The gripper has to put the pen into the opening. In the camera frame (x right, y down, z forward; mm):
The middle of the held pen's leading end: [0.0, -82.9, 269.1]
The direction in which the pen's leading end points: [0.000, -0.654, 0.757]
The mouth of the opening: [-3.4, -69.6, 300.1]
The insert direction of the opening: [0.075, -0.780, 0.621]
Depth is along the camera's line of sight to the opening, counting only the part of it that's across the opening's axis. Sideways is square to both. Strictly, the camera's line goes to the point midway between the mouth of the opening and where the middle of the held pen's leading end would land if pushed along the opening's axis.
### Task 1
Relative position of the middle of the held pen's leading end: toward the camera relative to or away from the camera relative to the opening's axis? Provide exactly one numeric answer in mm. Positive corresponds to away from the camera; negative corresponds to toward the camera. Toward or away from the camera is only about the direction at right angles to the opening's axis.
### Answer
-33
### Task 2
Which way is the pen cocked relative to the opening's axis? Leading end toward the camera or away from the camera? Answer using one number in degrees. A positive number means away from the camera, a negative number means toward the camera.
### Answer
11
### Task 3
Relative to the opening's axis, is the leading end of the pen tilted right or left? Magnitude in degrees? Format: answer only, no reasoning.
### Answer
Left, 3°
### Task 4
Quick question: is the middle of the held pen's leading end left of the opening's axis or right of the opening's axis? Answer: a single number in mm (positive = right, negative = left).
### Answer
0
